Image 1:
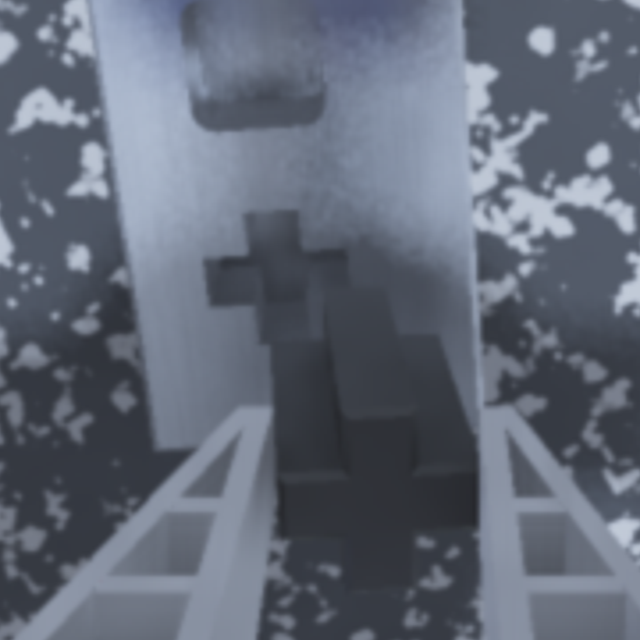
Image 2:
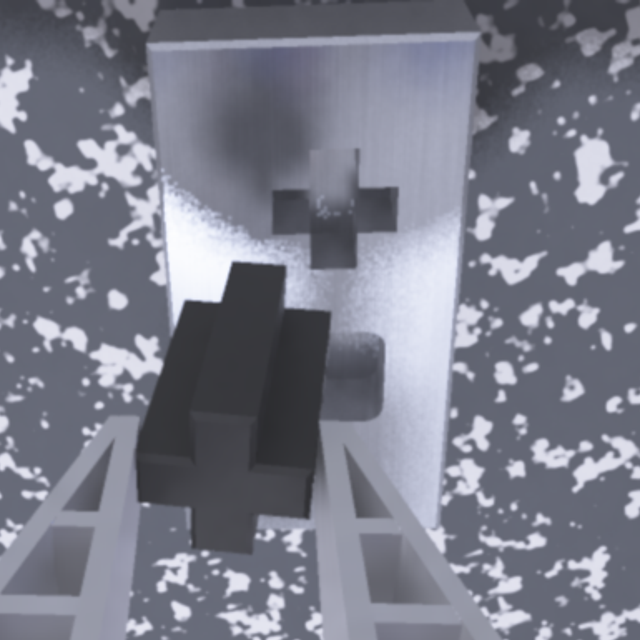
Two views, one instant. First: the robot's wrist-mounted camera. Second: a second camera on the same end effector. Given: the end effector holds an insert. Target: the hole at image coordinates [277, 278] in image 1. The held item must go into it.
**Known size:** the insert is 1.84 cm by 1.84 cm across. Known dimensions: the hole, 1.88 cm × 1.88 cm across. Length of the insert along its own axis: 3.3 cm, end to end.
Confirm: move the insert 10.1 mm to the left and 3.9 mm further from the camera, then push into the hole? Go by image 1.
No. Swing the insert's back end 4° to the left and 4° further from the camera, pivoting on its leading end. Turn it 4° anticlockwise, as seen from its back end. Then make that move, and push it straight in.
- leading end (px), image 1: (354,363)
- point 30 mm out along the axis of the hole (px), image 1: (261,381)
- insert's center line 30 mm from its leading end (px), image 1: (378,491)
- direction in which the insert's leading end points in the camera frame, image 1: [-0.12, -0.31, 0.94]
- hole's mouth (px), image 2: (334,211)
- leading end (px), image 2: (257,325)
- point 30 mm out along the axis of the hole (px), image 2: (341,303)
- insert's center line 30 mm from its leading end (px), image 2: (225,473)
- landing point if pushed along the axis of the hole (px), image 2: (263,226)
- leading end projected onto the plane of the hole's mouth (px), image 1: (357,257)
